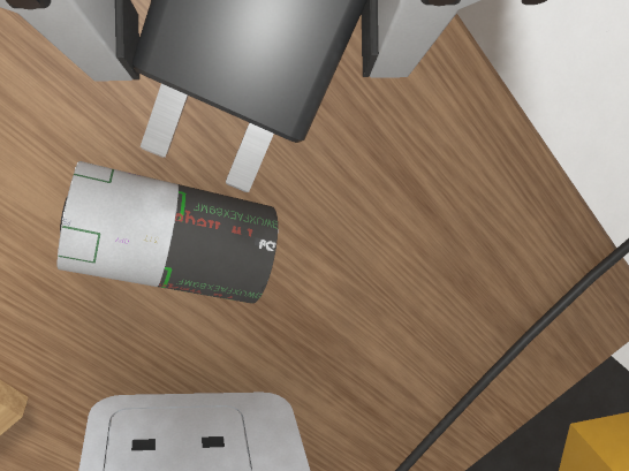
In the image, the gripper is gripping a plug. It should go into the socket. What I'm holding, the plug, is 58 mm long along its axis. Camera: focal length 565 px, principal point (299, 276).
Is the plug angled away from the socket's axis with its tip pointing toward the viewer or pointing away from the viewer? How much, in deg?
0 deg
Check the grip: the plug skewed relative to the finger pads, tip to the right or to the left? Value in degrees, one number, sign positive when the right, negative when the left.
-25
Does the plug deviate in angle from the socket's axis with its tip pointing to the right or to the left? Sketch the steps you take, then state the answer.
Tip at (195, 169)
30 mm back along its center line: (240, 52)
If it were straight, that would be at (203, 41)
The difference has a component of 37.7 px to the right
At about 4.43 px/mm, that's 37.7 / 4.43 = 8.5 mm
Its rear end leans asin(8.5 / 30) = 16° that way, so its tip points to the left
Final answer: left
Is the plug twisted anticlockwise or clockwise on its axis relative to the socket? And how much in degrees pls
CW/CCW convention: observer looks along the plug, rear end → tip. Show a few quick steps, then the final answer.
Across its tip, its midline runs from (141, 146) to (248, 191)
Matched to the socket, that would run from (140, 149) to (248, 188)
So it's rolled about 10° clockwise
Final answer: 10 deg clockwise
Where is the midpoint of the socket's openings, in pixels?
(178, 443)
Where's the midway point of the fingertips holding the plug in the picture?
(251, 46)
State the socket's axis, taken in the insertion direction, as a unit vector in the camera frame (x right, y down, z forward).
[-0.14, 0.89, 0.44]
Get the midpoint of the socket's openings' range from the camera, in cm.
19.5 cm
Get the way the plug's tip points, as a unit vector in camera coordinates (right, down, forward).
[-0.41, 0.84, 0.36]
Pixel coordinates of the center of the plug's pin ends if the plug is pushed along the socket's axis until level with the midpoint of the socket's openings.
(179, 445)
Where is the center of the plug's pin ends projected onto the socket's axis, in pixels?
(195, 168)
